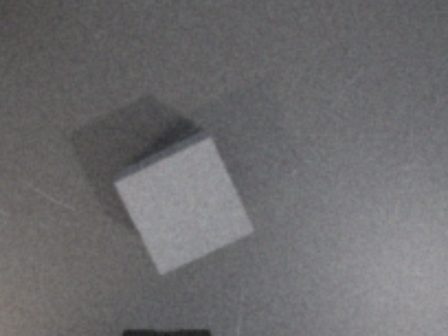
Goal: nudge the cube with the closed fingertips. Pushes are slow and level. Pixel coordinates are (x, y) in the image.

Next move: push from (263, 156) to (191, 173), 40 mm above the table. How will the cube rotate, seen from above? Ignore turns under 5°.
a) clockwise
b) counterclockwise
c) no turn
b

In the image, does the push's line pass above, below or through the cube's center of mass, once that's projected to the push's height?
Above it
